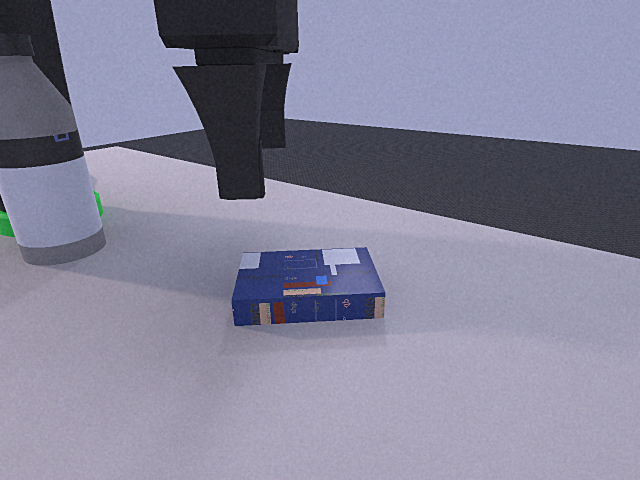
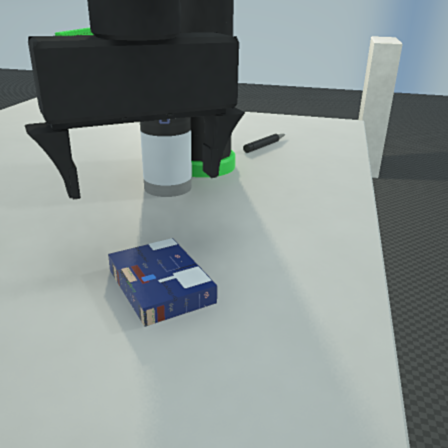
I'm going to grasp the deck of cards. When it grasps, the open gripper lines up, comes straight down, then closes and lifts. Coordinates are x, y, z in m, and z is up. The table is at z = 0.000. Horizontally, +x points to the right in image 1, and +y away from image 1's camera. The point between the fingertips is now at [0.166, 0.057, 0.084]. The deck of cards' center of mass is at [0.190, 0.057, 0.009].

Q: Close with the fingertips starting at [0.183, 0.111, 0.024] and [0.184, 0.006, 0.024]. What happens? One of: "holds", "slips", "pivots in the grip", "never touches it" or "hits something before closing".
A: never touches it
